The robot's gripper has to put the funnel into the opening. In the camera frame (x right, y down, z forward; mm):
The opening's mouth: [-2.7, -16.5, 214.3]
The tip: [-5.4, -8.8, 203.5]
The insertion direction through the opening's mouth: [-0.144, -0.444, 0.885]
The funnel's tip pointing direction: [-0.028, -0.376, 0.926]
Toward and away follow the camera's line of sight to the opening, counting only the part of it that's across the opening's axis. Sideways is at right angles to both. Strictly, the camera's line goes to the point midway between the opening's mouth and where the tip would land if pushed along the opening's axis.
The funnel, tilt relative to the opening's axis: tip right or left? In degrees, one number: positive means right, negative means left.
5

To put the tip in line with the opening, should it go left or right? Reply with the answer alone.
right

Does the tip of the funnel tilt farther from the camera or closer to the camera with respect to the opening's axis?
farther

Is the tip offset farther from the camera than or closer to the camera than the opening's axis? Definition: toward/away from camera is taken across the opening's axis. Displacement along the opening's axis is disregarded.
farther
